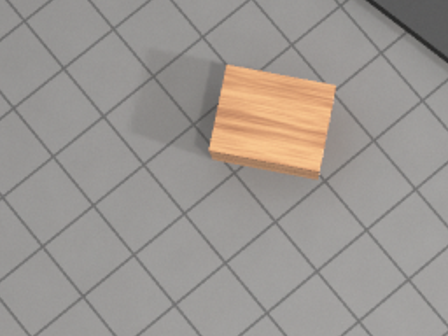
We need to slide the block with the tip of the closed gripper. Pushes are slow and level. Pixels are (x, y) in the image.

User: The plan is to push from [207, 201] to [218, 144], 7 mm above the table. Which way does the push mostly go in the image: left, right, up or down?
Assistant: up

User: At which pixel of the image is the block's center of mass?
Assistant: [273, 123]

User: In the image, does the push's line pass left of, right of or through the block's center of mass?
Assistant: Left of it

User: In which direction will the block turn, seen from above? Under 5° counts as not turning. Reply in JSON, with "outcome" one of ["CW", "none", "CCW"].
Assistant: {"outcome": "CW"}
